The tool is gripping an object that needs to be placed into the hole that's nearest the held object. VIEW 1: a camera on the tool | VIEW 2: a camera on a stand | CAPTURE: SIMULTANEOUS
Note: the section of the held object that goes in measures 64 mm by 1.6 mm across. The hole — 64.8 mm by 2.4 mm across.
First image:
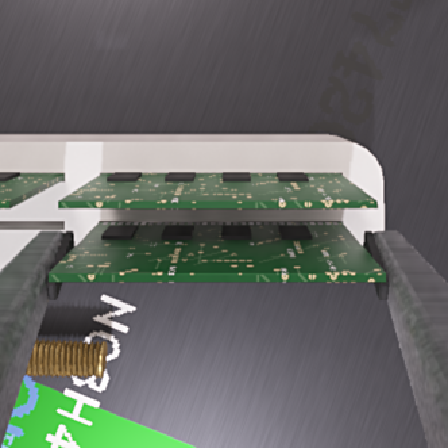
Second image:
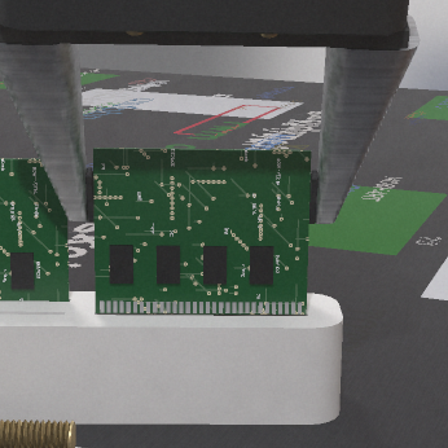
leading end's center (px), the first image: (220, 224)
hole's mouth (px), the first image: (220, 225)
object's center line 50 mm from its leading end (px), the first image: (217, 276)
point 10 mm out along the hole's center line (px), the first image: (220, 232)
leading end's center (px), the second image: (201, 313)
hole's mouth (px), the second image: (201, 314)
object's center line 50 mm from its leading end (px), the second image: (202, 152)
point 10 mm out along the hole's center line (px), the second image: (201, 282)
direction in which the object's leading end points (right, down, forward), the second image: [-0.02, 0.97, 0.23]
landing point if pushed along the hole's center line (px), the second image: (201, 314)
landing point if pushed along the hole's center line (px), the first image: (220, 224)
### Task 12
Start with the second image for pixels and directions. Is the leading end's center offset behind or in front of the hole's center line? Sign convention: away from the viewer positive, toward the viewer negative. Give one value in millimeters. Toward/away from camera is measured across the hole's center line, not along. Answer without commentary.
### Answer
0
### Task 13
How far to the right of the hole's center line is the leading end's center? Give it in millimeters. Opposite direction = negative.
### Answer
0
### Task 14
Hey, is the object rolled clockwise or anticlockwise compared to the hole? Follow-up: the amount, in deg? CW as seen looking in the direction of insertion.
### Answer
0 degrees
